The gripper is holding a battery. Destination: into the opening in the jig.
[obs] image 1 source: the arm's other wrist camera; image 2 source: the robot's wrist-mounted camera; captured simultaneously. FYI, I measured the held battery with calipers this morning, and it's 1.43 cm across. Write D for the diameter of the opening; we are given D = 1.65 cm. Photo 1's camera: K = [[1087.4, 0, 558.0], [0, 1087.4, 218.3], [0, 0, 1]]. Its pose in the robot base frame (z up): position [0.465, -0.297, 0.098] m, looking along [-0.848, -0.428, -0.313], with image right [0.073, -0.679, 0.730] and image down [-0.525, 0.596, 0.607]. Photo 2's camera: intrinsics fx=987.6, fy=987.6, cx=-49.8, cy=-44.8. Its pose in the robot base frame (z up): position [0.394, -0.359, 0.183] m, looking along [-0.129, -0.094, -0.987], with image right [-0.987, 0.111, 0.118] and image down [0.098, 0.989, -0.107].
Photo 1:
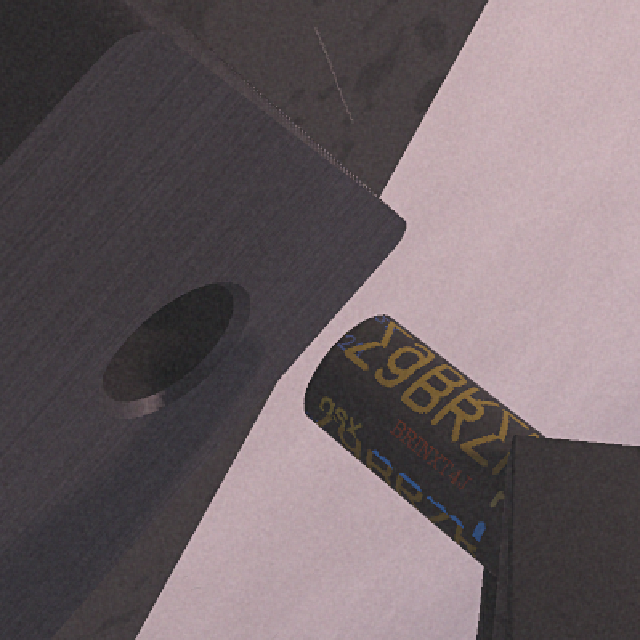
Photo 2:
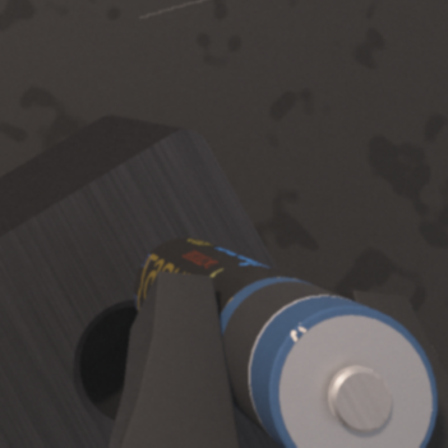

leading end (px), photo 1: (348, 365)
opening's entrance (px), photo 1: (178, 350)
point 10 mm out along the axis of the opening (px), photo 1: (237, 412)
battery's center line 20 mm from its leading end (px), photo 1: (482, 473)
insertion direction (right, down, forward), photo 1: [-0.73, -0.61, 0.31]
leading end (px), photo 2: (186, 292)
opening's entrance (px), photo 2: (138, 367)
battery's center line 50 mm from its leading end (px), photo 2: (355, 396)
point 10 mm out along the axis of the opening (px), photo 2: (161, 390)
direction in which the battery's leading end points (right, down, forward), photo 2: [-0.05, 0.16, 0.99]
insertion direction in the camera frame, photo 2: [-0.12, 0.11, 0.99]
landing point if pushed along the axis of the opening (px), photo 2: (156, 273)
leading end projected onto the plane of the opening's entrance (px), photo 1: (277, 296)
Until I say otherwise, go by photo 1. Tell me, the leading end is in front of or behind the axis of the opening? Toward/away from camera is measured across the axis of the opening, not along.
behind
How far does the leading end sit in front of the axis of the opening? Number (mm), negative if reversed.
-6.6
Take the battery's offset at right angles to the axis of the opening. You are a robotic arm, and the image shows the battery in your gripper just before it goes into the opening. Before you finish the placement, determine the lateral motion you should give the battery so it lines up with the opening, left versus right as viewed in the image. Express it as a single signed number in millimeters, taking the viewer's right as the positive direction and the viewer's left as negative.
-11.7 mm
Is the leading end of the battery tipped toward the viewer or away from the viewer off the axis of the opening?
away
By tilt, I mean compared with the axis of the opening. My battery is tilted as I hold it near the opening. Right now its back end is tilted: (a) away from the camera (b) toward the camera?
b
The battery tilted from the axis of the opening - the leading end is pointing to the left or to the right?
left
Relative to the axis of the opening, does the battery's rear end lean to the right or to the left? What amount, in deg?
right, 4°
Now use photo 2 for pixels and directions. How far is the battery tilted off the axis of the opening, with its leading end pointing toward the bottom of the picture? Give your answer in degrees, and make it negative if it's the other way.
+3
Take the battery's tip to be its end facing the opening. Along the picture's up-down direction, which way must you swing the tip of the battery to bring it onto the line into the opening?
Upward
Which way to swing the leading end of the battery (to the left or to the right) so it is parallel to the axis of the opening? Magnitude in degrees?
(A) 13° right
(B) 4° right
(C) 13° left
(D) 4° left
D
